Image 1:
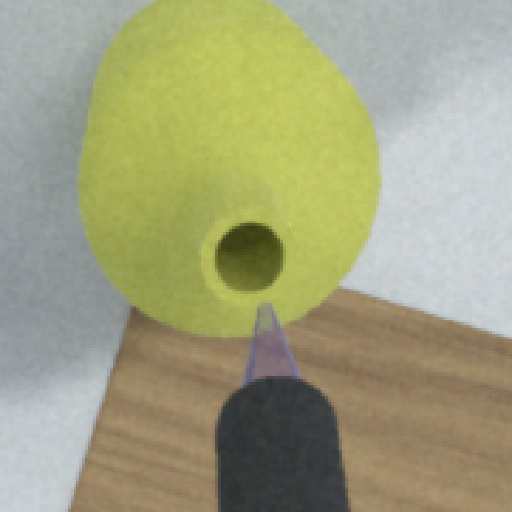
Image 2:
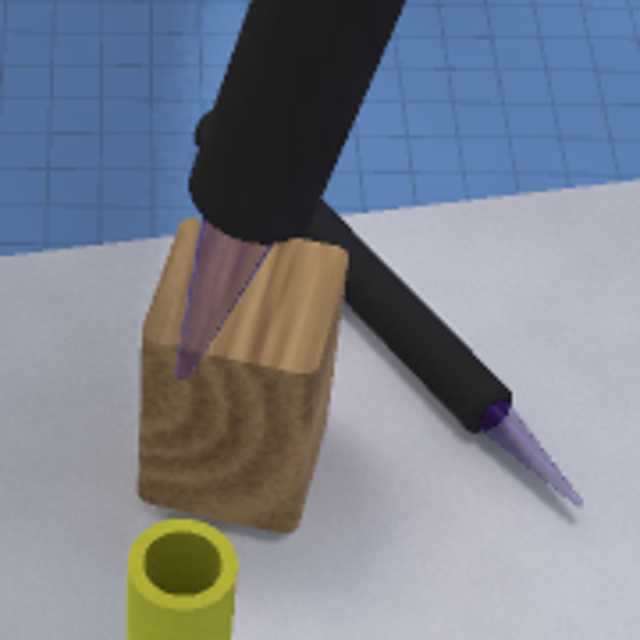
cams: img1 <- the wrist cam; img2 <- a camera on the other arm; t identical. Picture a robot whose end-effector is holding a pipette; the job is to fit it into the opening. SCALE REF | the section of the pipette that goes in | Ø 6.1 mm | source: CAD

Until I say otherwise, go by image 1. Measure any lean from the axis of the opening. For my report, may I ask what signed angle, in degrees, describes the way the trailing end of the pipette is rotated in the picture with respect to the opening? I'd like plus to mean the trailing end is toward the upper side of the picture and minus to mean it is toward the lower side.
-11.8°
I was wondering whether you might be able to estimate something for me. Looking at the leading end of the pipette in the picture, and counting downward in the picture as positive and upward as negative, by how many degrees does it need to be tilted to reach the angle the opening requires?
+11.8°
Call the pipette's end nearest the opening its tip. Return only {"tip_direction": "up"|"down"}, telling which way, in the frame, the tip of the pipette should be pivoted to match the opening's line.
{"tip_direction": "down"}
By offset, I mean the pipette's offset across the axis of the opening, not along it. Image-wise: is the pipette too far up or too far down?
Too far up
